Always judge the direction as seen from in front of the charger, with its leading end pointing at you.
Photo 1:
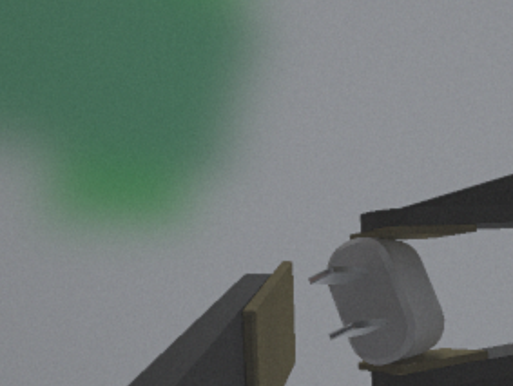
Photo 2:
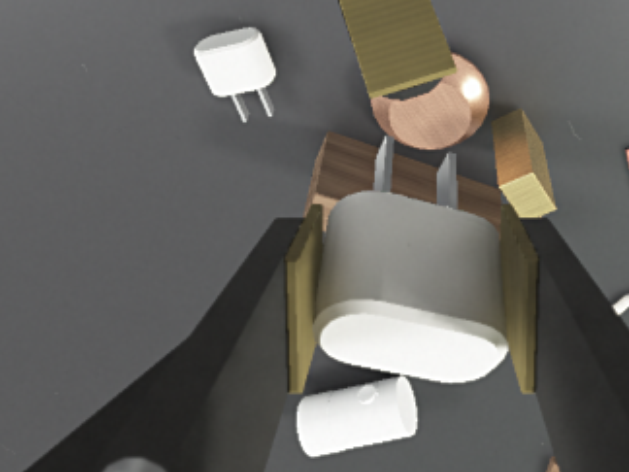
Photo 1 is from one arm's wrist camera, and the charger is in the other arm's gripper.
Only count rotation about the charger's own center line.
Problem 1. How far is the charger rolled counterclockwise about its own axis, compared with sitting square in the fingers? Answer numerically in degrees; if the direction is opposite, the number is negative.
20
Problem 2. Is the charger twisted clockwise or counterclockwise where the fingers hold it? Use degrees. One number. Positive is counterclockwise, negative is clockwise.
20
